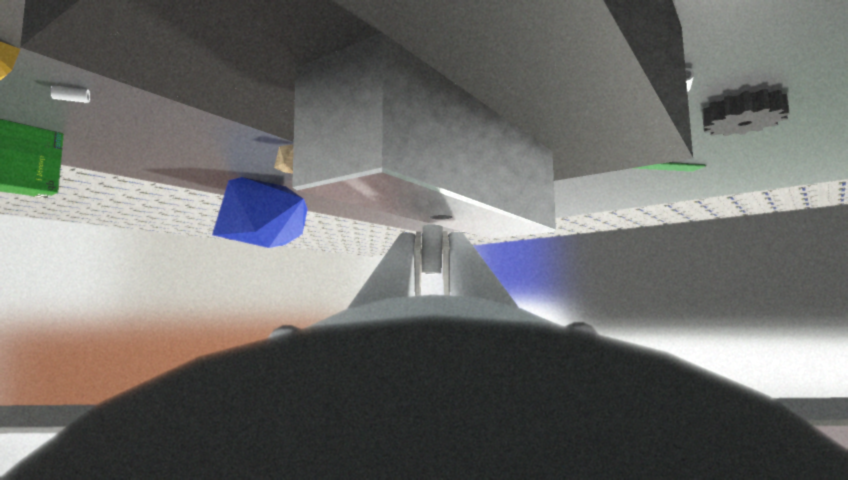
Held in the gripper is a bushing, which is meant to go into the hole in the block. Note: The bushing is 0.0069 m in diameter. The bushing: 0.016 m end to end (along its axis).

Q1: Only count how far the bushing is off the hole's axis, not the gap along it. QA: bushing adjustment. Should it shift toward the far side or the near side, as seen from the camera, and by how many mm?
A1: Near side, 7.9 mm
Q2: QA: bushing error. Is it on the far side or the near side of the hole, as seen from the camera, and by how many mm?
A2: Far side, 7.9 mm
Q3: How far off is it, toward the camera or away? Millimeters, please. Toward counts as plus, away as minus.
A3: -7.9 mm
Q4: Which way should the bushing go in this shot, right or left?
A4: It should go right.
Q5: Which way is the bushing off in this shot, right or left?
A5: It's off to the left.
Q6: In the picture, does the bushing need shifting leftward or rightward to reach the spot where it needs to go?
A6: It needs shifting rightward.
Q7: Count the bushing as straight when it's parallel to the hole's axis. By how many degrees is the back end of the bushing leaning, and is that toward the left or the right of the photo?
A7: 2.4°, toward the left.
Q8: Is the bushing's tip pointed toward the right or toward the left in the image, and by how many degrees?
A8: Toward the right, 2.4°
